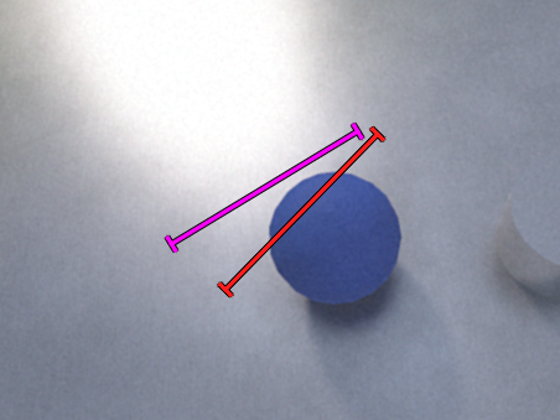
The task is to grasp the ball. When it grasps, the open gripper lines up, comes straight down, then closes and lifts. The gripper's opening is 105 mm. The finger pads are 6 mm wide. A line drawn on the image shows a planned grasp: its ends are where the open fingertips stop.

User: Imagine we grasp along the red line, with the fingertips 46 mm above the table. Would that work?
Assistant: No.
